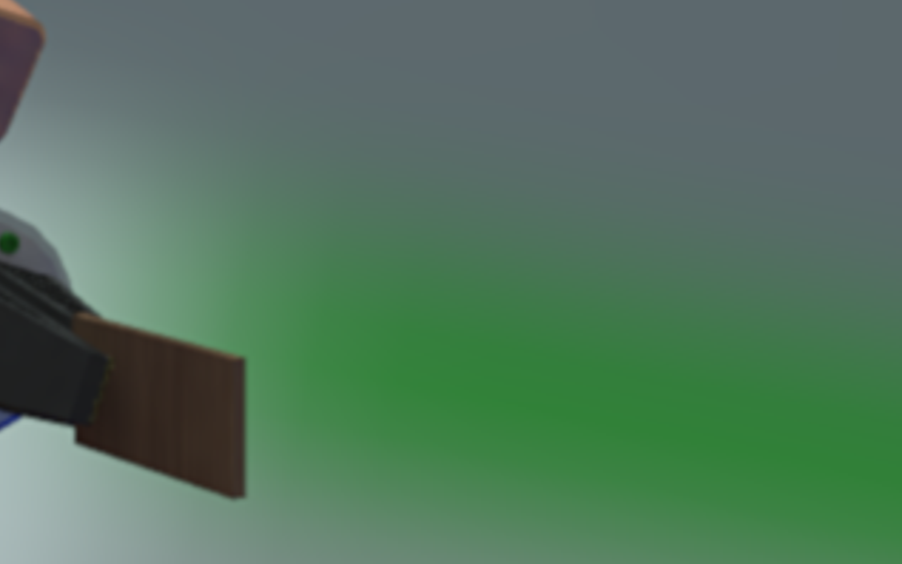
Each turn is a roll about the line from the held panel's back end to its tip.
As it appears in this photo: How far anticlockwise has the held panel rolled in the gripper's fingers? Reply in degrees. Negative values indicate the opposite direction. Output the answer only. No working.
19.9
